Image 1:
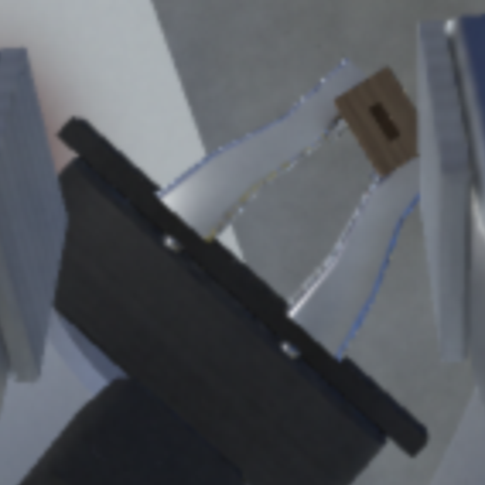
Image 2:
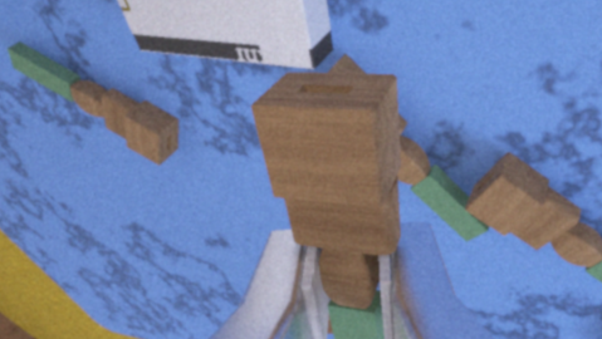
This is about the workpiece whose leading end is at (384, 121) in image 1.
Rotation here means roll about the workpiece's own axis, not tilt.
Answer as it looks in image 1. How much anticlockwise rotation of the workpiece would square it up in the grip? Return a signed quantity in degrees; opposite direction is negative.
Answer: 17
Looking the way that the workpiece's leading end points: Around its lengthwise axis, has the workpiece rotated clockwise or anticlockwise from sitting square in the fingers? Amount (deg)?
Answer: Anticlockwise, 17°
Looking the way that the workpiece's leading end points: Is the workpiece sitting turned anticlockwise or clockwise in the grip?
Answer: Anticlockwise
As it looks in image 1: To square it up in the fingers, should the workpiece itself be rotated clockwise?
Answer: No
